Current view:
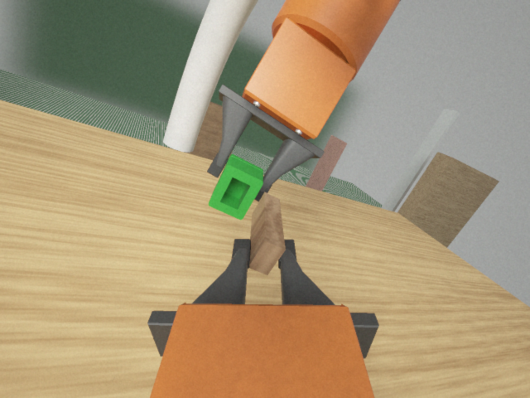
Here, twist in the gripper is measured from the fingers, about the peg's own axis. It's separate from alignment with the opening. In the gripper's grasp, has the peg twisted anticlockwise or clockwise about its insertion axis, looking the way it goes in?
Clockwise
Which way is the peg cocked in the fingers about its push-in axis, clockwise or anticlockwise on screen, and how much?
clockwise, 27°
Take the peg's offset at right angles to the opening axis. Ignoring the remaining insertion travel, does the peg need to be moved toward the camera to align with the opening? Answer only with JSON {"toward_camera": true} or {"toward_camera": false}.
{"toward_camera": true}
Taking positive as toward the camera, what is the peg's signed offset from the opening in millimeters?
-7 mm
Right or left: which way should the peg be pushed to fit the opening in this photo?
It should be pushed to the left.
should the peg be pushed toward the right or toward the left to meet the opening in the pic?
toward the left
